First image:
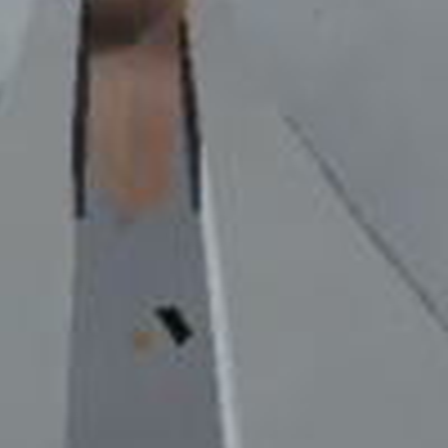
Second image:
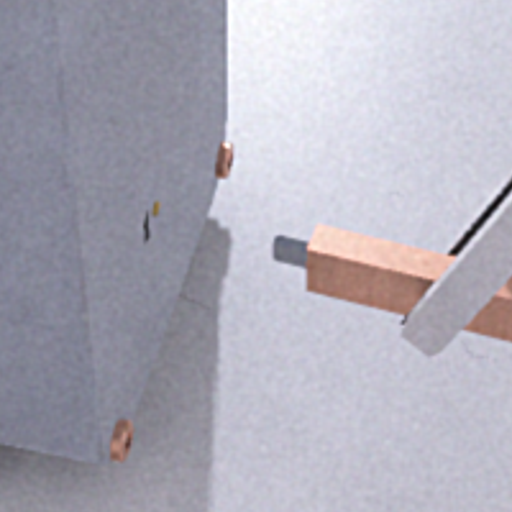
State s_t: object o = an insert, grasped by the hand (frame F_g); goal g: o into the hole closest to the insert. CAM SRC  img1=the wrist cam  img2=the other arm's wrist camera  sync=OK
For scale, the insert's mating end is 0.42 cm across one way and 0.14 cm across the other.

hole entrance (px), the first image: (175, 323)
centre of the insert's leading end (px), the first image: (118, 216)
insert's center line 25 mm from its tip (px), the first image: (134, 28)
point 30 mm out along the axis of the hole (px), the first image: (174, 129)
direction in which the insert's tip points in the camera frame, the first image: [-0.12, 0.76, 0.64]
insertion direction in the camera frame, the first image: [-0.05, 0.74, 0.67]
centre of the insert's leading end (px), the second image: (273, 248)
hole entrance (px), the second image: (146, 229)
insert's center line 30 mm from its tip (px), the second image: (496, 303)
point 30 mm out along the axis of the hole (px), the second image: (373, 271)
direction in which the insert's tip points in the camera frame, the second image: [-0.95, -0.26, 0.18]
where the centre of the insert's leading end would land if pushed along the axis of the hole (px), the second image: (156, 226)
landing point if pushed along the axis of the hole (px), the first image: (122, 315)
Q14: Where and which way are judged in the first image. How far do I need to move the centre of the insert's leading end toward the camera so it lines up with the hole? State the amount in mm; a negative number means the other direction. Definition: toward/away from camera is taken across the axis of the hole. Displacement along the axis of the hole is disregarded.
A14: 1
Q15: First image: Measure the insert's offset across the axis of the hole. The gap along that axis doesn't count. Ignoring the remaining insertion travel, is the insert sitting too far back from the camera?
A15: Yes.
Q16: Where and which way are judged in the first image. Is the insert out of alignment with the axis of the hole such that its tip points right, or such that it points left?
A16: left
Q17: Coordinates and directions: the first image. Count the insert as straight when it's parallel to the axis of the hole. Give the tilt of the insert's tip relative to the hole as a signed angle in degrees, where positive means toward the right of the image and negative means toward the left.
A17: -5°
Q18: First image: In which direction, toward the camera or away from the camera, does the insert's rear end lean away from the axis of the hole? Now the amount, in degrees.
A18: away, 2 degrees
